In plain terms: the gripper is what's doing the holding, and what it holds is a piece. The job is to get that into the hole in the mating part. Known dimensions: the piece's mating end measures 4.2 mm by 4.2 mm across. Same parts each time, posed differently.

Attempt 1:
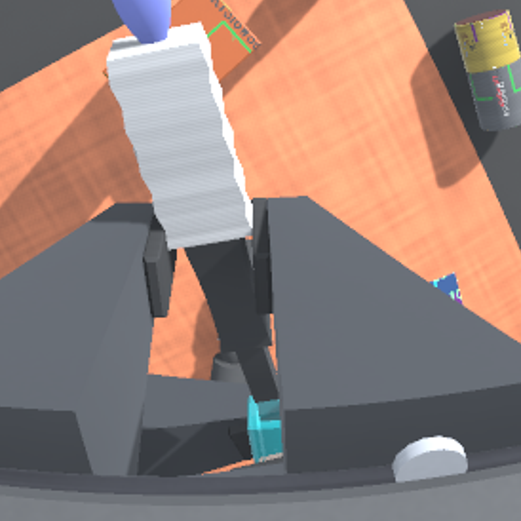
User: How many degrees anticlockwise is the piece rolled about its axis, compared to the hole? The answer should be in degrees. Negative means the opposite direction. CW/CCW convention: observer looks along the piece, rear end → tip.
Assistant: 2

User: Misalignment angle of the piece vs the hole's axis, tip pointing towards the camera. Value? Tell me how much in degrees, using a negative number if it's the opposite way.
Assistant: -6

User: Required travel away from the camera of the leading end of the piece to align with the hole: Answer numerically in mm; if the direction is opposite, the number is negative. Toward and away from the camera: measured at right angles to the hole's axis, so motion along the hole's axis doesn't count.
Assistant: 1.7

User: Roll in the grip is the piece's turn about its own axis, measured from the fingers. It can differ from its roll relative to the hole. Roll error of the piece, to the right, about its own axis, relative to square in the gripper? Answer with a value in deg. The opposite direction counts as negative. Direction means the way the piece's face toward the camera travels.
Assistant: 1

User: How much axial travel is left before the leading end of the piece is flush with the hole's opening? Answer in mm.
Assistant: 6.6 mm

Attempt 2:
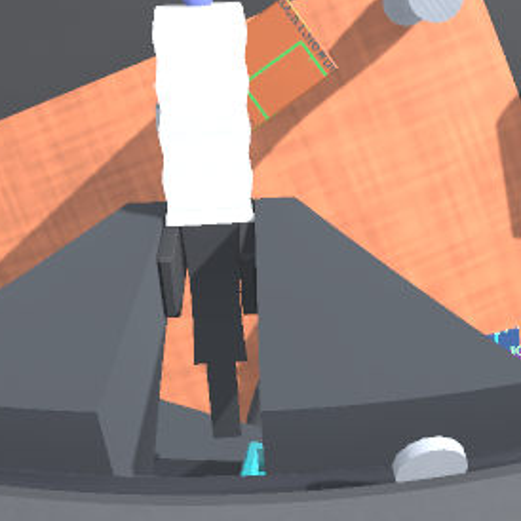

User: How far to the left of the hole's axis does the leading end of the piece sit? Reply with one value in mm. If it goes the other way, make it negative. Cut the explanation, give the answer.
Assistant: 6.0

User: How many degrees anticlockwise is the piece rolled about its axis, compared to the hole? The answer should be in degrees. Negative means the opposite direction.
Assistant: 16

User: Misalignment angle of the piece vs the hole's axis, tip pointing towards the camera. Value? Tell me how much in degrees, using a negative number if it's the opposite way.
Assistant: 7

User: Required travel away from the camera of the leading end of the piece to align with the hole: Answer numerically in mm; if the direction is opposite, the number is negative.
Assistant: -1.1

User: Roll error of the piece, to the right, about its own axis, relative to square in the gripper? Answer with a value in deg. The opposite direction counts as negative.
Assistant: 5

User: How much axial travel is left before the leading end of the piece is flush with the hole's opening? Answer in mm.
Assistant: 7.2 mm

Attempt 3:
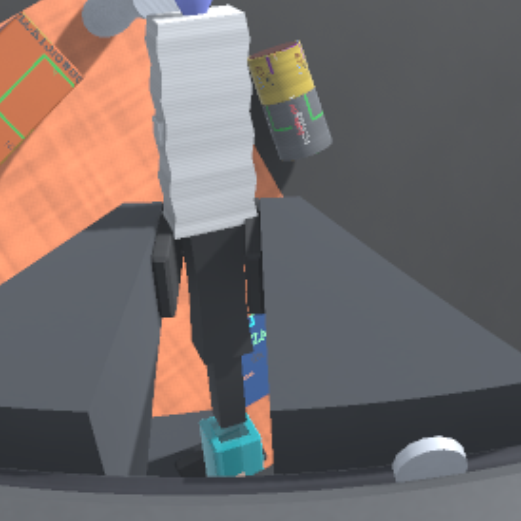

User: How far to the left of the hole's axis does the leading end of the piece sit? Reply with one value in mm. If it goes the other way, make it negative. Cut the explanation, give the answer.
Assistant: -0.2

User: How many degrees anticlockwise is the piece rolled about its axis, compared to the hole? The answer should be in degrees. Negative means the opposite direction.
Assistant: 0

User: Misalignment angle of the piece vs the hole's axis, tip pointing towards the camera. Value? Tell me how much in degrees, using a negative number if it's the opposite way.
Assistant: 0

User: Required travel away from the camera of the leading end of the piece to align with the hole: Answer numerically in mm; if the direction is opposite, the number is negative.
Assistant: -0.2

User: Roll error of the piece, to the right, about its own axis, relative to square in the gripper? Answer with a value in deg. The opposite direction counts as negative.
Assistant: 21

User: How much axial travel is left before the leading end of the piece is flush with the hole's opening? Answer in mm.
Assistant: 2.3 mm

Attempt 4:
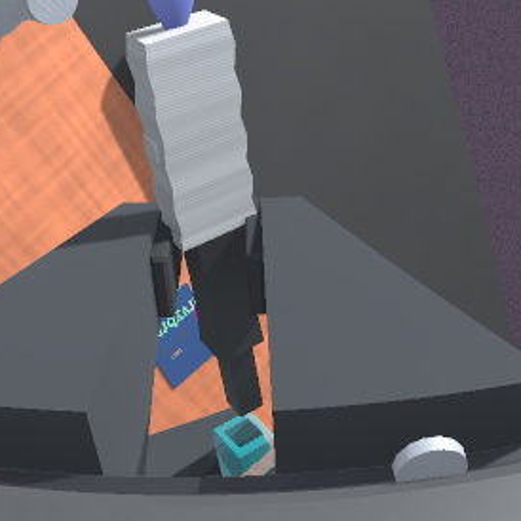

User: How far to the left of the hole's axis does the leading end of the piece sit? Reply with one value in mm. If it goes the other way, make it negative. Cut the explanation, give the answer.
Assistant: -1.1

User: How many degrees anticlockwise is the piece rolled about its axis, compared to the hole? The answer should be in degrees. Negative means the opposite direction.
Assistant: -3

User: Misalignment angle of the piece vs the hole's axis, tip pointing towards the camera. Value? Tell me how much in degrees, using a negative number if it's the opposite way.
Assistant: -1

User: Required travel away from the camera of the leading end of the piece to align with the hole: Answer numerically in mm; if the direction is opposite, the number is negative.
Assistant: 0.7

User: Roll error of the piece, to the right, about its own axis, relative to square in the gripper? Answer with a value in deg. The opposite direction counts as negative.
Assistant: 32

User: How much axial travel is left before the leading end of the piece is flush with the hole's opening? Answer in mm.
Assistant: 8.2 mm

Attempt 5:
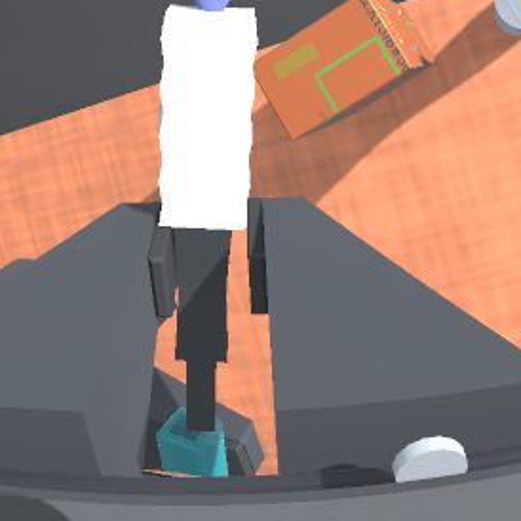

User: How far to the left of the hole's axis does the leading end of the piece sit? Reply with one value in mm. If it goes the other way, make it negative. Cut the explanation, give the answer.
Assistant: -2.0

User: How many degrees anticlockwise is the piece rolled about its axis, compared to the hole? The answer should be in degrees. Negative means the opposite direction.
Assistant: 28

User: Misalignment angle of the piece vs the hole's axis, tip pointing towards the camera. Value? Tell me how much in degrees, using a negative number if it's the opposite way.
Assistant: 2

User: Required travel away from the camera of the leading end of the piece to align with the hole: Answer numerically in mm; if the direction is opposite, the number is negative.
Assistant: 1.8

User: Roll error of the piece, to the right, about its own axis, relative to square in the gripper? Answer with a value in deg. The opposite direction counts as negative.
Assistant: 0

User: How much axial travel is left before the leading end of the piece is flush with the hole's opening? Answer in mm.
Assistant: 2.4 mm

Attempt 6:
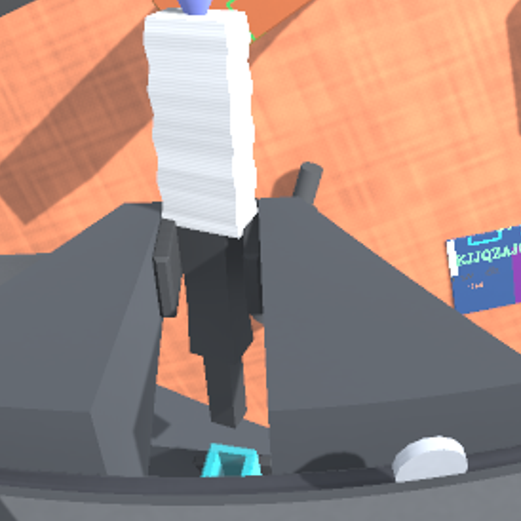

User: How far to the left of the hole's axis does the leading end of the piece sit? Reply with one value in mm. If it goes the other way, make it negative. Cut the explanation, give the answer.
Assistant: -2.2

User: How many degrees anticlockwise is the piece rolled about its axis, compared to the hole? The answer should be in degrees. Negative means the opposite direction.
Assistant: -11

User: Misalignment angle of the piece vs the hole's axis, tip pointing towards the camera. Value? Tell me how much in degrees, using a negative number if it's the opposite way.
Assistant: 14

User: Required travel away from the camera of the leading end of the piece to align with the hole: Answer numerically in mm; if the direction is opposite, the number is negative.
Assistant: -4.2

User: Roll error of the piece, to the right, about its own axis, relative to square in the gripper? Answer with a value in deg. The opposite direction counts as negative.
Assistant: -25

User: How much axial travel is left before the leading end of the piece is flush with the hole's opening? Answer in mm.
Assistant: 8.6 mm
